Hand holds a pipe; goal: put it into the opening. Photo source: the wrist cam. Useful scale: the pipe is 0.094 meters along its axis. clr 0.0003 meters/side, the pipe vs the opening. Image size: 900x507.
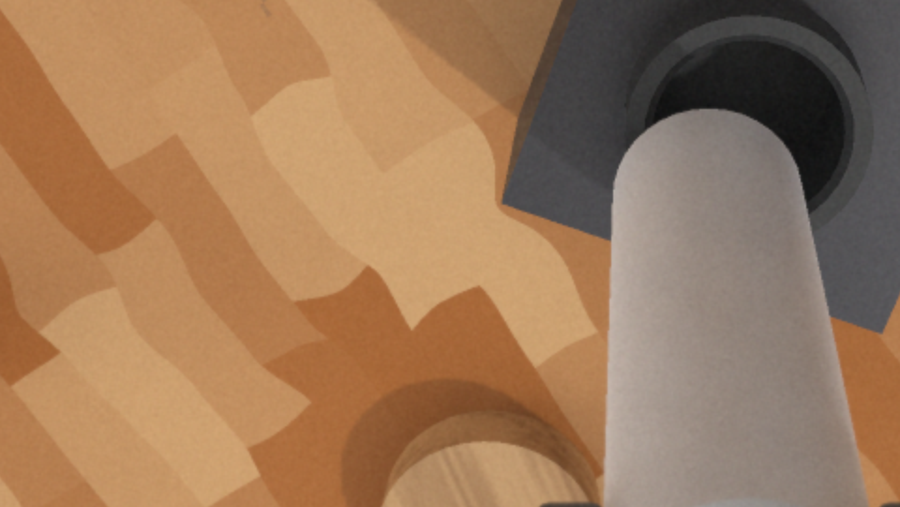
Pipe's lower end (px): (707, 198)
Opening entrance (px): (749, 135)
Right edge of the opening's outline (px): (845, 126)
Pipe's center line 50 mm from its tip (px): (724, 382)
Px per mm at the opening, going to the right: 7.9
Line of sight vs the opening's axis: 20°
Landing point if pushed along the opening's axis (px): (707, 190)
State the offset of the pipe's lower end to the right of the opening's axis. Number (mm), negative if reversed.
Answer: -6.0
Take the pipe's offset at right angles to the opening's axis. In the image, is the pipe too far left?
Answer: Yes
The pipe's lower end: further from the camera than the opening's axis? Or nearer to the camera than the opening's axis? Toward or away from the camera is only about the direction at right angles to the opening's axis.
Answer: Further
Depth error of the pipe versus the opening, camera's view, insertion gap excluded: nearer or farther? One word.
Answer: farther
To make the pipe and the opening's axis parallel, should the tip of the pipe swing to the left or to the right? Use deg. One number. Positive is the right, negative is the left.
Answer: 0
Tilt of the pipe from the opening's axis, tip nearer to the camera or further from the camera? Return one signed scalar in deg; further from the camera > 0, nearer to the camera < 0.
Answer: 0
